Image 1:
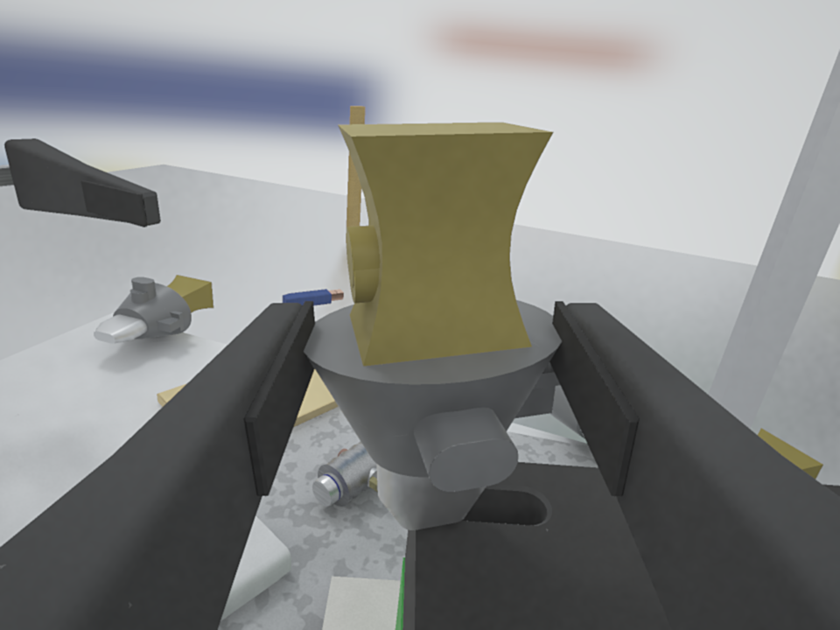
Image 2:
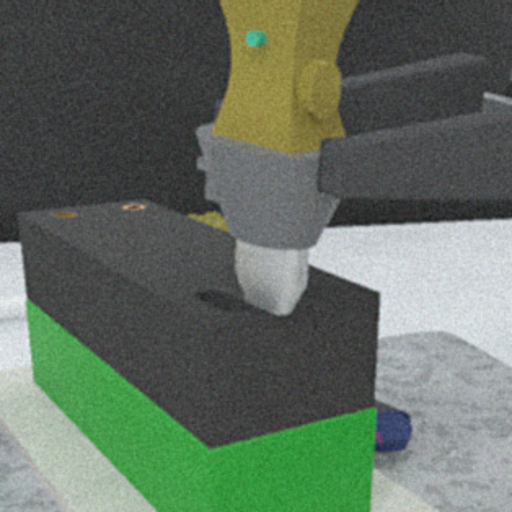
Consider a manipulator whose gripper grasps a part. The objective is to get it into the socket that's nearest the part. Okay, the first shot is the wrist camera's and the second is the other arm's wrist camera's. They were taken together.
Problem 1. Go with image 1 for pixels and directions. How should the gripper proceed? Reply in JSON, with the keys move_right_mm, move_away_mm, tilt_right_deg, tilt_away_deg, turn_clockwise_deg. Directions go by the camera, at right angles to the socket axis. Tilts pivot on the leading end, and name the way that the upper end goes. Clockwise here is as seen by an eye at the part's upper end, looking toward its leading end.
{"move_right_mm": 14.0, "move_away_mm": 9.5, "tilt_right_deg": 5, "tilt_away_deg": 1, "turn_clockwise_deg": 13}

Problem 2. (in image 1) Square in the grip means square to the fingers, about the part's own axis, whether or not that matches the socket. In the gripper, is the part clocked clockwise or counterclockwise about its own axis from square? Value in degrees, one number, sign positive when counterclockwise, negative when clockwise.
13

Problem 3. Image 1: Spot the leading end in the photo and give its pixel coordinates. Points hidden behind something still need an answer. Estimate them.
[432, 515]

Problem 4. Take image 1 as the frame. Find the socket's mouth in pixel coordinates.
[495, 502]

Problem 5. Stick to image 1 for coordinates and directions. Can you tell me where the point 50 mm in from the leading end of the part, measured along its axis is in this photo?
[435, 319]

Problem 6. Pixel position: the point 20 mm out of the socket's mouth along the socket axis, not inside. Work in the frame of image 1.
[508, 436]

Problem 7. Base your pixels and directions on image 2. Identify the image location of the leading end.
[268, 305]

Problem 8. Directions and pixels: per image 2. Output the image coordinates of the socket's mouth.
[223, 298]

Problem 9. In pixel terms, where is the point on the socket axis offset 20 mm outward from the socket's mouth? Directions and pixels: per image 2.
[222, 232]

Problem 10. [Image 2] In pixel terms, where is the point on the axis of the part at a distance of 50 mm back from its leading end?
[278, 130]

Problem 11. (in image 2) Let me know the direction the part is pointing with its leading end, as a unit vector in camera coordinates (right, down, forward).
[-0.04, 0.89, 0.46]

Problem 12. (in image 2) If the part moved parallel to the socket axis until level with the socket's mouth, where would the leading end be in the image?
[268, 308]

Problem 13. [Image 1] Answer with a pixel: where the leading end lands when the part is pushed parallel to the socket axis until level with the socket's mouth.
[432, 518]
